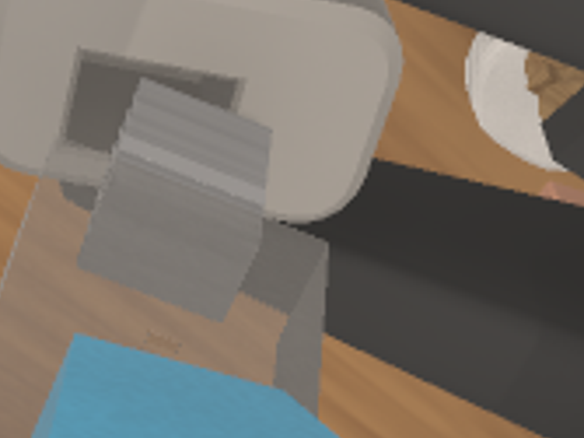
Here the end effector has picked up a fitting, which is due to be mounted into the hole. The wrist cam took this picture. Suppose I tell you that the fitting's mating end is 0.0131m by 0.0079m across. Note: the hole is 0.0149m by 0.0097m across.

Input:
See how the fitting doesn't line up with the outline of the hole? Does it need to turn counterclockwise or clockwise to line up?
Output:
counterclockwise
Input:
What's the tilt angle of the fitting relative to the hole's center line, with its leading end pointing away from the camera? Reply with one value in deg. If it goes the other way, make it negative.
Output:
4.1
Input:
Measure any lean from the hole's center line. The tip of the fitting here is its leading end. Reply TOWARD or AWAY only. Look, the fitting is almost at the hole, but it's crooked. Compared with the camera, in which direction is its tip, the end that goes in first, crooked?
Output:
AWAY
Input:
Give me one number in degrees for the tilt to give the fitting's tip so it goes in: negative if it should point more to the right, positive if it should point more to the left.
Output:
+7.3°
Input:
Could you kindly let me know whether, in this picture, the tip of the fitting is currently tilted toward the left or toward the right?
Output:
The tip is tilted toward the right.
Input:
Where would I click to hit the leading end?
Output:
(191,137)
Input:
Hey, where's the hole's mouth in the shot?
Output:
(148,117)
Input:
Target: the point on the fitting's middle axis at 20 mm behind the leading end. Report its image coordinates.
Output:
(171,232)
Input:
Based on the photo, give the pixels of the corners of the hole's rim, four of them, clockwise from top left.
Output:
(82,55), (238,85), (211,175), (62,148)
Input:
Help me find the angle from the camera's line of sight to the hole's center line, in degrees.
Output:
25.9
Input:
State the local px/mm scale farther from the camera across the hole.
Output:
9.6
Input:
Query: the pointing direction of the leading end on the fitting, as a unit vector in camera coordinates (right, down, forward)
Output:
[0.17, -0.56, 0.81]
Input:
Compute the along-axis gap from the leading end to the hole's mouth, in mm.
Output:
2.6
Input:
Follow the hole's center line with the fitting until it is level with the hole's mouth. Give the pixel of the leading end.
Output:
(190,124)
